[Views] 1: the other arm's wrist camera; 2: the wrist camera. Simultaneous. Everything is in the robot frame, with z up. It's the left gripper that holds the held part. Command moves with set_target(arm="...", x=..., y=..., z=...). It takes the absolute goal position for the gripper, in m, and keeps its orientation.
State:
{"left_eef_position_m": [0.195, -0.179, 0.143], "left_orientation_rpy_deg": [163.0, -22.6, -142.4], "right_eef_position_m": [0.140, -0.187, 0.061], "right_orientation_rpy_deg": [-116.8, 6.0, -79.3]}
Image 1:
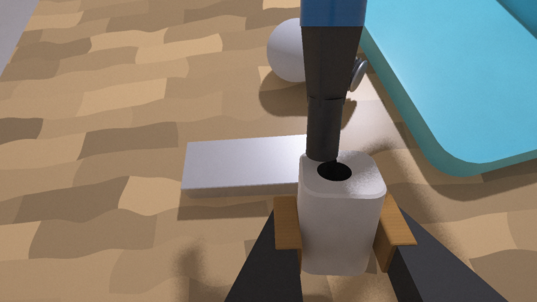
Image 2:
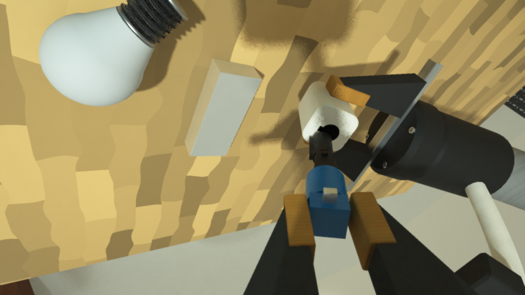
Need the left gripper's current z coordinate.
0.143
